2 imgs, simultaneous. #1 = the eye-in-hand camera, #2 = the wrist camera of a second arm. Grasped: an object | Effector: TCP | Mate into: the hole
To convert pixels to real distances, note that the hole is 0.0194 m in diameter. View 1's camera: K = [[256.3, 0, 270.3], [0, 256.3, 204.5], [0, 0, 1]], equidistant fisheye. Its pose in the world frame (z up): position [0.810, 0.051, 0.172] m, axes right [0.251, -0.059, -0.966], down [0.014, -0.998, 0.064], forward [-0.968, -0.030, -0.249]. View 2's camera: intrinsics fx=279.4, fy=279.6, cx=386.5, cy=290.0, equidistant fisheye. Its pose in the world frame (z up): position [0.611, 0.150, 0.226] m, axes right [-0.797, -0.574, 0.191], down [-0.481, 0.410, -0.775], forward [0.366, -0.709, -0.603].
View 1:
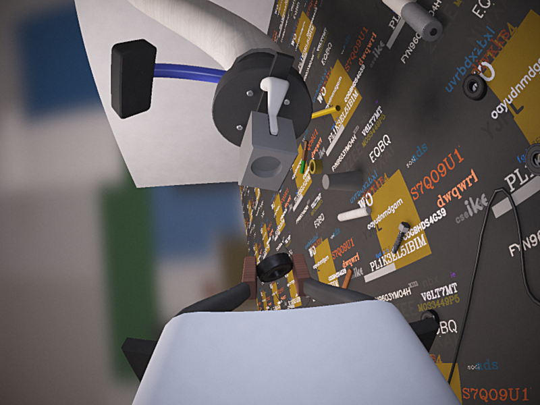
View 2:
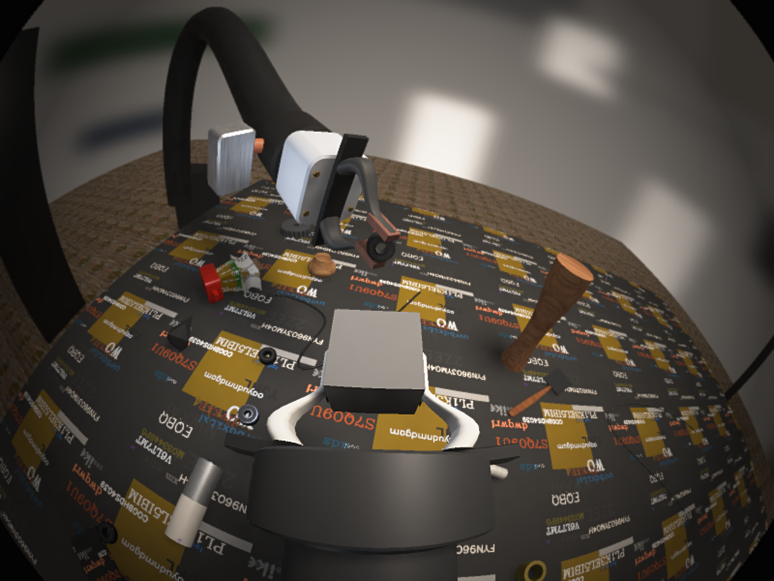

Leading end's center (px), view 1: (272, 263)
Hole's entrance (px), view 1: (266, 167)
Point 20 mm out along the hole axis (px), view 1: (268, 192)
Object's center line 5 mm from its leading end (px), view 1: (276, 271)
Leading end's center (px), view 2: (381, 248)
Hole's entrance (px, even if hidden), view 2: (369, 326)
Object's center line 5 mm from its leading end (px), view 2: (380, 245)
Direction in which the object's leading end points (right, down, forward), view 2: [0.14, 0.46, -0.88]
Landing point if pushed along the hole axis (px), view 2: (378, 328)
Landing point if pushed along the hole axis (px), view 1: (266, 172)
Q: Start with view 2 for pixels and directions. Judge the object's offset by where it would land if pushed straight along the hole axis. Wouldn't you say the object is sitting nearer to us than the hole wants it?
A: No
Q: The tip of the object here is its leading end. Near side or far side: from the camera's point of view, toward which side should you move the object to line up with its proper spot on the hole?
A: Near side
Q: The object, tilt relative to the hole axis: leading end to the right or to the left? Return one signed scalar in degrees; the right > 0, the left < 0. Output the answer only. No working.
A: 8
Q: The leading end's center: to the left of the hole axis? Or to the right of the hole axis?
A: Right
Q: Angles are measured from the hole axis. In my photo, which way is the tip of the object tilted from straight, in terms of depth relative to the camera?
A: Toward the camera
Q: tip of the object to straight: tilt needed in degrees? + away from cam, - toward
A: +19°
